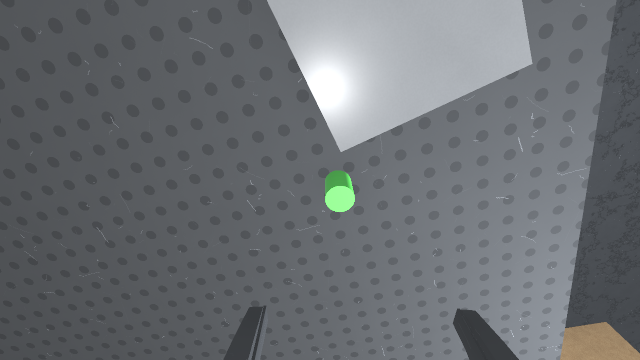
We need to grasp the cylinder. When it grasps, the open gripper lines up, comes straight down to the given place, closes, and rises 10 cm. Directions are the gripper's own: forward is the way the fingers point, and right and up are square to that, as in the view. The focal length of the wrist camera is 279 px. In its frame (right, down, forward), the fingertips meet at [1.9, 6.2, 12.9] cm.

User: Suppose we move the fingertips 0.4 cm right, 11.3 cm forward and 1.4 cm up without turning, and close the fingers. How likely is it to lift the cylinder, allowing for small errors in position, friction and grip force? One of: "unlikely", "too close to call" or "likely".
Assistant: likely
